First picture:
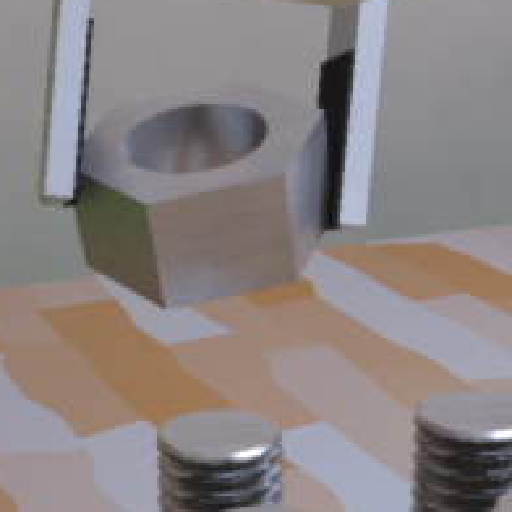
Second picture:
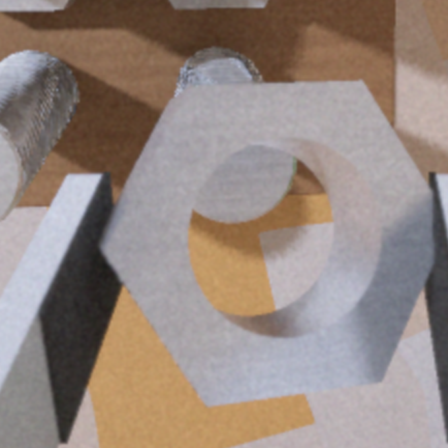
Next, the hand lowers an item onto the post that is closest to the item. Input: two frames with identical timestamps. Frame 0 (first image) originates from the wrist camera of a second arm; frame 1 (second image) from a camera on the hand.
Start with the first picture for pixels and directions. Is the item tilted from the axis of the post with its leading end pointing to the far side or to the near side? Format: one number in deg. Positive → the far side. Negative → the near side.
16
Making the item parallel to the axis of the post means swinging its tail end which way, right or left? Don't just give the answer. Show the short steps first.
Leading end at (210, 240)
20 mm back along its center line: (194, 139)
If it were straight, that would be at (208, 127)
The difference has a component of 13.4 px left
At about 5.92 px/mm, that's 13.4 / 5.92 = 2.3 mm
Its tail end leans asin(2.3 / 20) = 7° that way, so its leading end points right
=> Right
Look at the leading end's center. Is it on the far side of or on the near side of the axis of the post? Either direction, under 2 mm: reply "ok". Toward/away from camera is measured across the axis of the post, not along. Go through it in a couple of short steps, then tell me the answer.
The first picture: leading end at (210, 240), post at (219, 431)
The second picture: leading end at (252, 229), post at (234, 164)
Let g be the gap along the axis, d the offset away from the first picture's camera, and s the offset to the right in the first picture
s ≈ -0.9 mm
In the first picture it looks 33.5 mm out along the axis: 0.92 g + 0.39 d = 33.5
In the second picture it looks 9.8 mm out along the axis: 0.25 g + 0.92 d - 0.32 s = 9.8
Solving: g = 36.2 mm, d = 0.5 mm
=> ok
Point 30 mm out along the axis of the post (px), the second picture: (244, 211)
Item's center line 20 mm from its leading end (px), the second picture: (287, 236)
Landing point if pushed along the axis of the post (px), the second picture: (238, 168)
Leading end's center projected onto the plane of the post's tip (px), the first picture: (214, 429)
